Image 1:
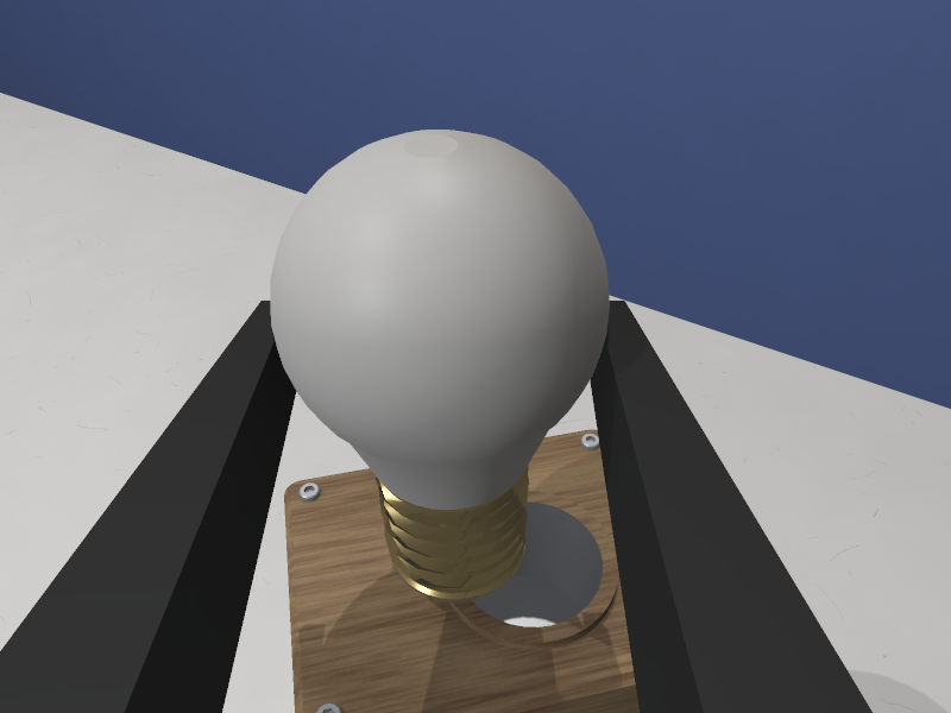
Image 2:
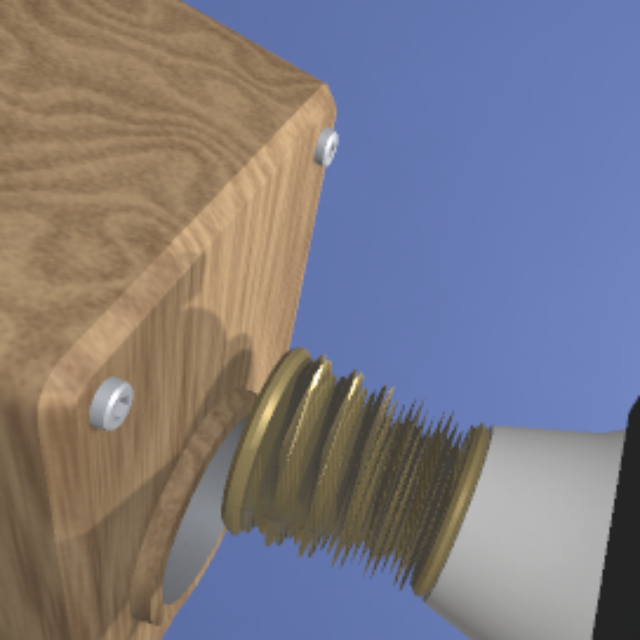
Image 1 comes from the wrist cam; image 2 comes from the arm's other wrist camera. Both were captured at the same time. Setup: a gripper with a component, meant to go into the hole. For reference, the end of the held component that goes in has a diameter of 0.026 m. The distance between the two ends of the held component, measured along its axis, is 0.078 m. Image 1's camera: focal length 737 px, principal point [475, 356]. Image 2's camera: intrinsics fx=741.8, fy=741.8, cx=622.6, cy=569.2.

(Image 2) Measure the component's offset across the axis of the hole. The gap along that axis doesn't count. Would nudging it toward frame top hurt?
Yes

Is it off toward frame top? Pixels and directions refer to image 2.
Yes

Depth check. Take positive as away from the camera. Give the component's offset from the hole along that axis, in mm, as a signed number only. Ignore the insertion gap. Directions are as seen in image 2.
-7.8

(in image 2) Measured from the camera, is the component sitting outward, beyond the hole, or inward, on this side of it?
Inward

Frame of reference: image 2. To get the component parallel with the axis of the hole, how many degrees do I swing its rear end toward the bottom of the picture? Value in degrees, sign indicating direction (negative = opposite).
1

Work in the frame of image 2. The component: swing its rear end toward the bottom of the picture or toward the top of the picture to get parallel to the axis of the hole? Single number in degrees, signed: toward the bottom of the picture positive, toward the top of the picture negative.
1
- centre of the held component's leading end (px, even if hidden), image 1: [457, 543]
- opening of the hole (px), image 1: [529, 559]
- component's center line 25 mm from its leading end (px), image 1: [451, 451]
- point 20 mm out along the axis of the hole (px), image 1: [534, 490]
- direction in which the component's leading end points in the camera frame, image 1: [0.02, 0.77, 0.63]
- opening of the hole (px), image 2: [212, 509]
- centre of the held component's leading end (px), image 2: [261, 437]
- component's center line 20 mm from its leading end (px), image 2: [414, 497]
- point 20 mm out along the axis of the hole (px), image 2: [359, 564]
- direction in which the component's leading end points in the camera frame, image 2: [-0.89, -0.35, -0.30]
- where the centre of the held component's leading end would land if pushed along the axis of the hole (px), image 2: [235, 426]
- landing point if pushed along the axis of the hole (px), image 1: [457, 554]

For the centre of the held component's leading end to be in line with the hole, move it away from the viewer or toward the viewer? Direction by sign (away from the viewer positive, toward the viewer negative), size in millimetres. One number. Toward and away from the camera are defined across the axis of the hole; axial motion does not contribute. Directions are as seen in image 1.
-0.7
